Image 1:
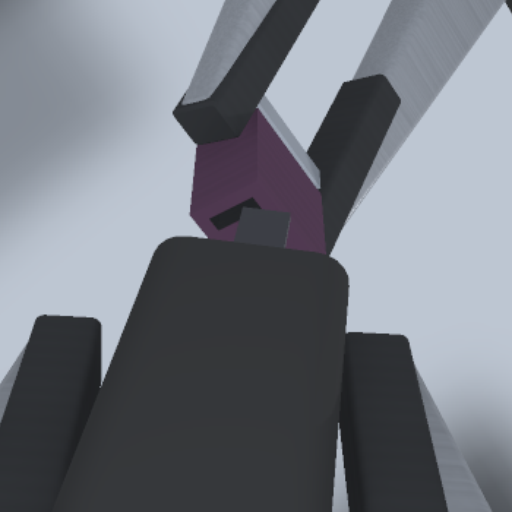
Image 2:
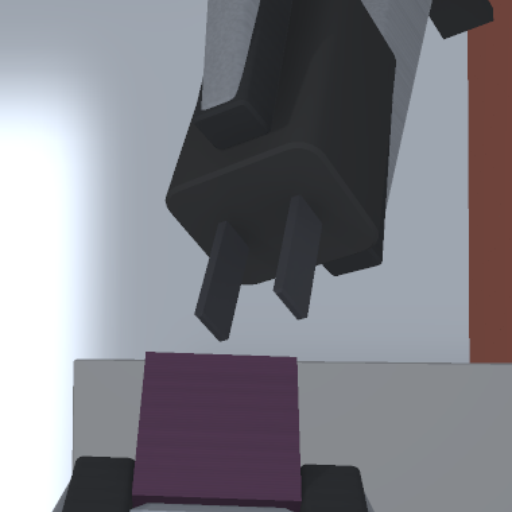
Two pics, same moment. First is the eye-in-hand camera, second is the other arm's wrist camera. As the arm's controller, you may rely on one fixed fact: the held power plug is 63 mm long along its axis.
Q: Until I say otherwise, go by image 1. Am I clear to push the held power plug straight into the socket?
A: No. Tilt the held power plug's back end 7° to the right and 7° further from the camera, pivoting on its tip. Turn it 35° anticlockwise, as seen from its back end. Move the held power plug 0.6 mm to the left and 4.6 mm further from the camera. Then push it straight in.
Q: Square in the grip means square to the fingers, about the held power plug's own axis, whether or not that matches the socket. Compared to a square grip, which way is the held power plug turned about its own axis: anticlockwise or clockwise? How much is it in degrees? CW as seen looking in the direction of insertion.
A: 0°
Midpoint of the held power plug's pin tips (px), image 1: [263, 254]
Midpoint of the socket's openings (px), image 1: [259, 244]
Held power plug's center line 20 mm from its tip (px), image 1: [243, 345]
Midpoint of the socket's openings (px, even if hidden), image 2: [220, 379]
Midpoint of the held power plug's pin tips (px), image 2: [249, 317]
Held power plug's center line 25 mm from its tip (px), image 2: [276, 192]
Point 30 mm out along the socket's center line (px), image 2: [226, 212]
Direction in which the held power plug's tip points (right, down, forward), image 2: [-0.19, 0.69, -0.70]
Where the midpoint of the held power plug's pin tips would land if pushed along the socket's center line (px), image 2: [248, 367]
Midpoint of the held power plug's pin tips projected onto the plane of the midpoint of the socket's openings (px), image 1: [263, 218]
